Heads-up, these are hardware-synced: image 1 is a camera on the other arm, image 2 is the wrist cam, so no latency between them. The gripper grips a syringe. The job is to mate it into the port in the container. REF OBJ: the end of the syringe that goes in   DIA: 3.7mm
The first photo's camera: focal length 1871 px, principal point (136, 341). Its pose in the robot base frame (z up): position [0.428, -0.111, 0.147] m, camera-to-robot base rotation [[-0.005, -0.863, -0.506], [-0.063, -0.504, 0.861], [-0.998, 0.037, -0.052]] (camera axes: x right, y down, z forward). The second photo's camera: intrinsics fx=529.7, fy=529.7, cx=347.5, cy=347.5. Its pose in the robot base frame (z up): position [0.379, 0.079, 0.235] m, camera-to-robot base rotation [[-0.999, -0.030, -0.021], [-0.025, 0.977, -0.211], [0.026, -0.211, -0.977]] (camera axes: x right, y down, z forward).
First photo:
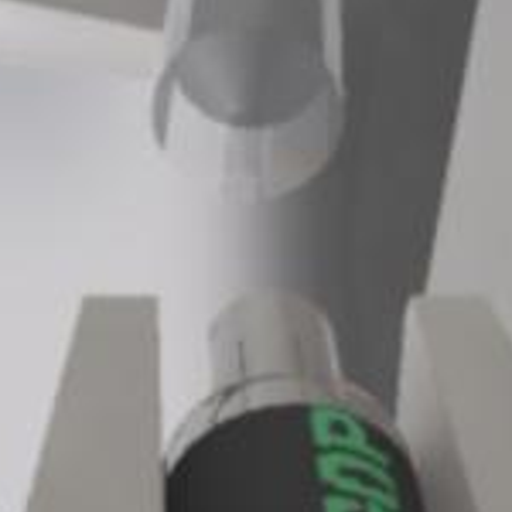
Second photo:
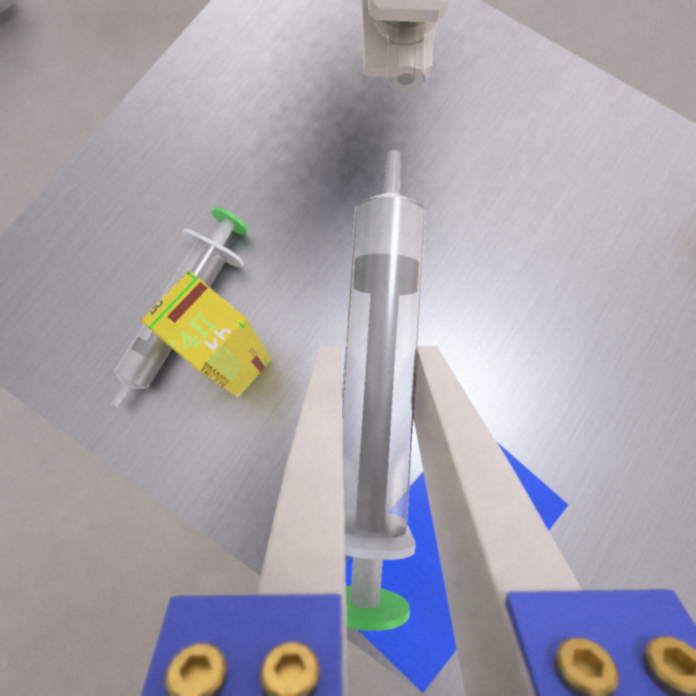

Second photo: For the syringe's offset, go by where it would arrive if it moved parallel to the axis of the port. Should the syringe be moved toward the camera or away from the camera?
away from the camera

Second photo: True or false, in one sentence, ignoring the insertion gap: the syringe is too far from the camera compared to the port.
False, it is not too far from the camera.

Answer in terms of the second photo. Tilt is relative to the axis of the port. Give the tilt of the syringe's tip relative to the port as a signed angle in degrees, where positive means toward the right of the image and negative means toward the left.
+3°

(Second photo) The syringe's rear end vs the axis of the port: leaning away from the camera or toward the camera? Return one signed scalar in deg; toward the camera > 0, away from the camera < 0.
-4

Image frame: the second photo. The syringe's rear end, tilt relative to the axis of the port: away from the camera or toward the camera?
away
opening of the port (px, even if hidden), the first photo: (269, 346)
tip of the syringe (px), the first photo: (241, 189)
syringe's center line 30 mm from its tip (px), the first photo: (252, 27)
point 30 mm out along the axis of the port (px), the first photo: (246, 155)
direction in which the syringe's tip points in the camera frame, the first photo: [-0.08, 0.54, -0.84]
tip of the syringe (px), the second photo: (394, 153)
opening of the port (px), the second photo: (406, 79)
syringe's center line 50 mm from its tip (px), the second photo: (379, 384)
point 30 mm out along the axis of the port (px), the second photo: (404, 206)
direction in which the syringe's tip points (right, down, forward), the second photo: [0.07, -1.00, 0.07]
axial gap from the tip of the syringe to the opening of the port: 18 mm
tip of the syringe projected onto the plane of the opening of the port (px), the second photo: (395, 75)
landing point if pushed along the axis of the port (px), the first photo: (255, 312)
